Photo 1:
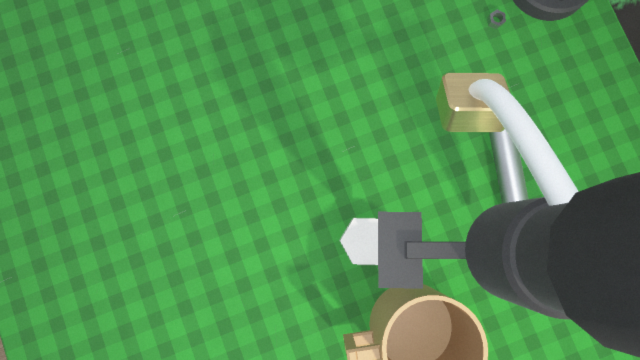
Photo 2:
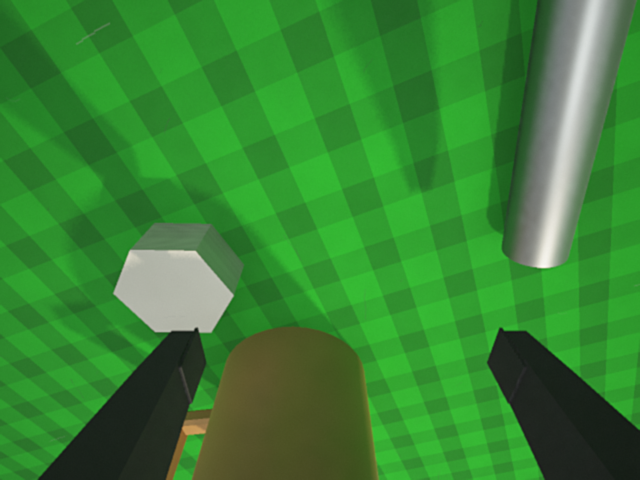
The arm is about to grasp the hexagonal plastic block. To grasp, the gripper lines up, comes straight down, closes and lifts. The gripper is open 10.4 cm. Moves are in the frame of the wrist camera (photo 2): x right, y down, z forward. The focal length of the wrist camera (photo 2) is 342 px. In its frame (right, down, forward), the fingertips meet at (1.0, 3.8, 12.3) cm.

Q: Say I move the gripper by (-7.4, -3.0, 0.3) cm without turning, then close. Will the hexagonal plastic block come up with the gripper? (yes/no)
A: no

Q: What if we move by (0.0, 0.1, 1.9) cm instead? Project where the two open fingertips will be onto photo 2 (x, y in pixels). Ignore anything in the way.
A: (218, 334) and (469, 334)

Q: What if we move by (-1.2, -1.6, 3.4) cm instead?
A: (201, 288) and (428, 288)

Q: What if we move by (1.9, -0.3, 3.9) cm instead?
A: (272, 312) and (491, 312)

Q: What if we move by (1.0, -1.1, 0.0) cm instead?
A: (231, 314) and (521, 314)
